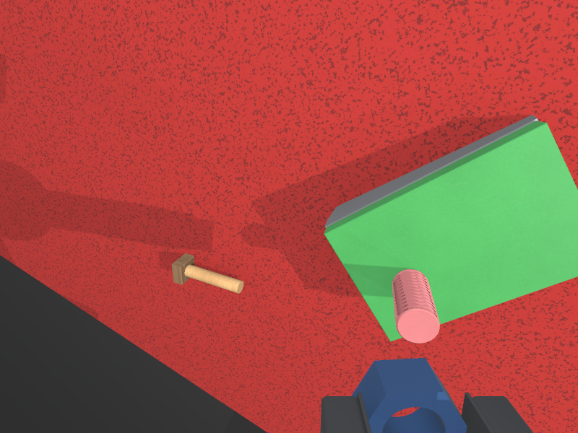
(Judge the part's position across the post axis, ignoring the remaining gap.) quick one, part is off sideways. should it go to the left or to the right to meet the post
to the right

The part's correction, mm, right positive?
8.9 mm

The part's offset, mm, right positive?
-8.9 mm

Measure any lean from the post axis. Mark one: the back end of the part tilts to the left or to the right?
right

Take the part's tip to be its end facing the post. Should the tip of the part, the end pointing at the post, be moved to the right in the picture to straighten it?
Yes

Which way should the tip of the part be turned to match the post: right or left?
Right

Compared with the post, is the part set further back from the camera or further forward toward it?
Further back

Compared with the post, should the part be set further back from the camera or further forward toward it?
Further forward

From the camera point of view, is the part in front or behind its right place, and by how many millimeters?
Behind, 2.1 mm
